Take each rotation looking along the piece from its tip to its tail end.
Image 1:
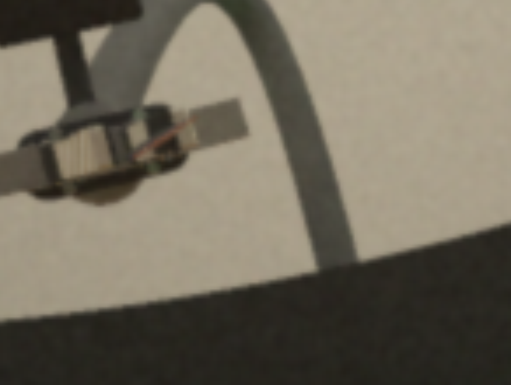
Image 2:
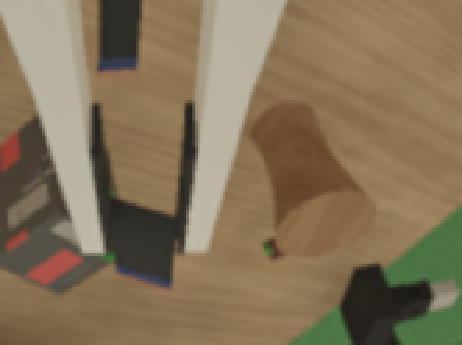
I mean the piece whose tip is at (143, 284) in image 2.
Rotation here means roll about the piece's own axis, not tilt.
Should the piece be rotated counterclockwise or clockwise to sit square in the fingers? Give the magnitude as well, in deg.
19° clockwise
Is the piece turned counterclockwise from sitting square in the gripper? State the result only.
yes
